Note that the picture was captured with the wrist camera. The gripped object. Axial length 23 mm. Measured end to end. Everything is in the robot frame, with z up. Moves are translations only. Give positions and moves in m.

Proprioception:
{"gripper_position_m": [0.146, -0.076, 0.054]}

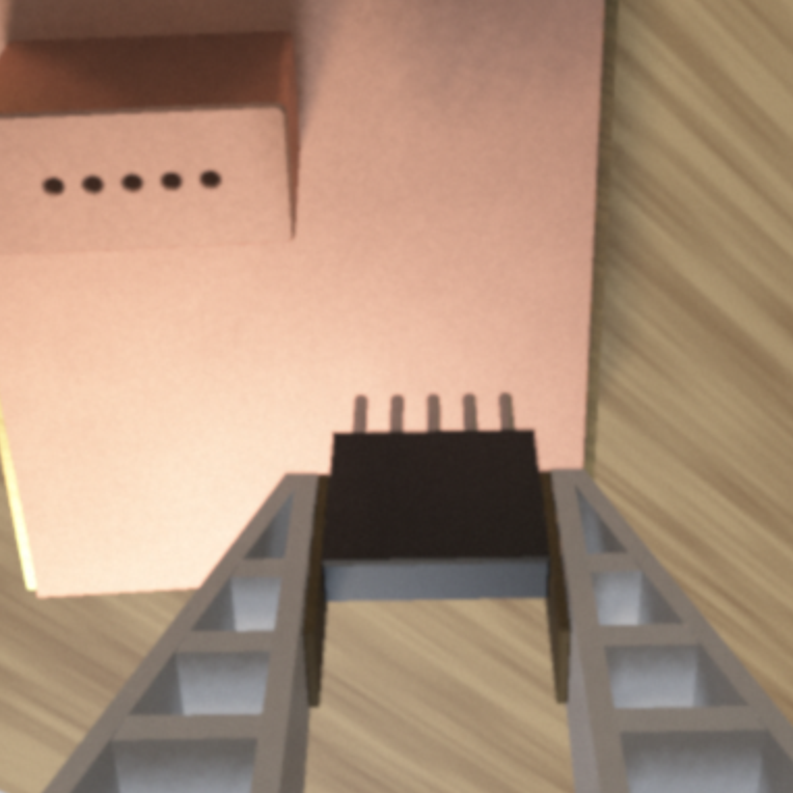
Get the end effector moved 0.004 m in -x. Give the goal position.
[0.142, -0.076, 0.054]

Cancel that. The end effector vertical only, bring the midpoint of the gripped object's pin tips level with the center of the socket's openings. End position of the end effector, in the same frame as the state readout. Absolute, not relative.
[0.146, -0.076, 0.052]
